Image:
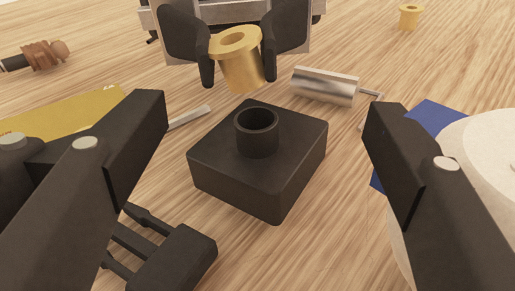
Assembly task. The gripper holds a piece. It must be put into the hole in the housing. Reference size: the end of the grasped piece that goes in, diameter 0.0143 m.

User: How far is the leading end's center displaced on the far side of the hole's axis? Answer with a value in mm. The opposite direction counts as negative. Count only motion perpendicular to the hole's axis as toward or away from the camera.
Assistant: -1

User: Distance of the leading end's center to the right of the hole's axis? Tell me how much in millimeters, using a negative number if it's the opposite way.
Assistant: -2

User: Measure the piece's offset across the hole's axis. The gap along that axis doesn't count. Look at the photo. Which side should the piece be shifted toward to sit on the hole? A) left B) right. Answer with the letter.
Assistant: B

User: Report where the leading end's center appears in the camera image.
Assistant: [247, 82]

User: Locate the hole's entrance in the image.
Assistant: [255, 118]

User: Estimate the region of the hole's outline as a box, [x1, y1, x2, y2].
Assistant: [237, 107, 274, 130]

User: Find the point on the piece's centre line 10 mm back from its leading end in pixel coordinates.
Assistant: [238, 57]

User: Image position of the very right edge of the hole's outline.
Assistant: [274, 116]

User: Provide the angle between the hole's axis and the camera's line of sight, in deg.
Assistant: 53.4°

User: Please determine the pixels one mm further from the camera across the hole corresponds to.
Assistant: 1.5

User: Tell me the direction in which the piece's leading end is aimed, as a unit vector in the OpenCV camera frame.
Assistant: [0.28, 0.72, 0.64]

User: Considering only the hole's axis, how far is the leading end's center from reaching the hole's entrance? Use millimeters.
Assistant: 17 mm

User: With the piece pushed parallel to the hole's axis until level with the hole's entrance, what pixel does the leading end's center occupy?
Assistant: [251, 119]

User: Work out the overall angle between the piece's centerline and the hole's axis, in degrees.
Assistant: 12.9°

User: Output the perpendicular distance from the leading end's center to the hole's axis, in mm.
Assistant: 2 mm
